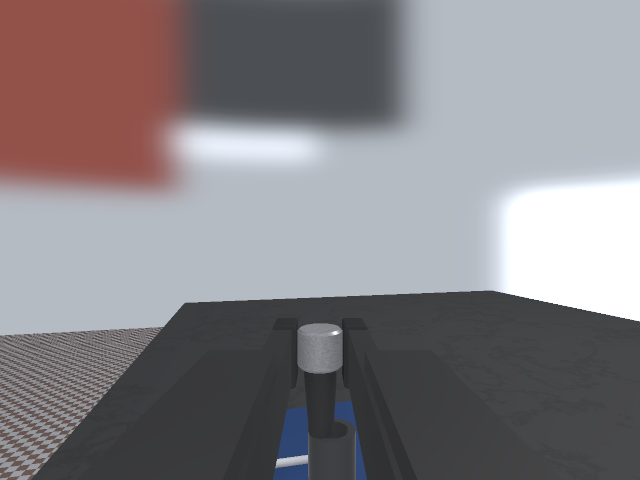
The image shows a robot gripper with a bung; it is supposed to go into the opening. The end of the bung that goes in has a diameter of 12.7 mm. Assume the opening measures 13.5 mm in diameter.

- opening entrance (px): x=331, y=429
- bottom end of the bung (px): x=321, y=432
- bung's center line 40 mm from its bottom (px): x=319, y=331
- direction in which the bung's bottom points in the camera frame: [0.01, 1.00, 0.01]
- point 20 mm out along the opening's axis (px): x=331, y=379
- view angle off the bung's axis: 62°
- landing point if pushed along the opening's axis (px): x=321, y=432
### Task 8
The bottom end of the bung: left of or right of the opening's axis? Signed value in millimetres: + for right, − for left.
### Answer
-4
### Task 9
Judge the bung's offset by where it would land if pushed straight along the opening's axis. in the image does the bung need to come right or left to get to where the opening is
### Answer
right
